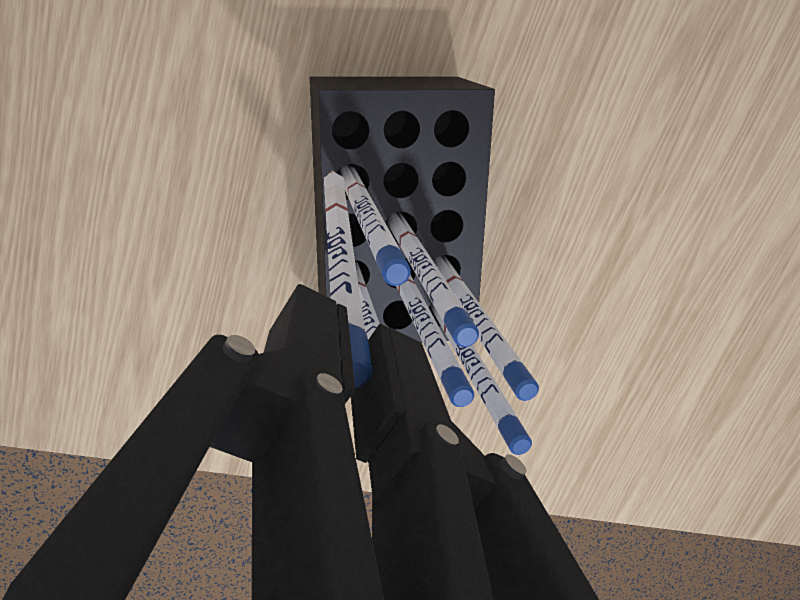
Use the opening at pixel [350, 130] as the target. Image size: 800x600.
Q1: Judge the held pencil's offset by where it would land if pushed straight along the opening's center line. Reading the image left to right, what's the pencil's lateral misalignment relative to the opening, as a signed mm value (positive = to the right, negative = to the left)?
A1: -10 mm
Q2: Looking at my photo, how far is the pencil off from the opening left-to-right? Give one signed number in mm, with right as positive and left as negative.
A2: -10 mm
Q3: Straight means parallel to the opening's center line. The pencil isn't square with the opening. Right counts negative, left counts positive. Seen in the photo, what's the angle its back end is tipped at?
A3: 3.8°
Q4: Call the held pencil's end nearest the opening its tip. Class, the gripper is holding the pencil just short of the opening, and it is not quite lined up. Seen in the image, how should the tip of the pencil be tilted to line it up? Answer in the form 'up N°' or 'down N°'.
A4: down 3.8°
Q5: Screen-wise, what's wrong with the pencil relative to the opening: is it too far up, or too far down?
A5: It's too far down on the screen.
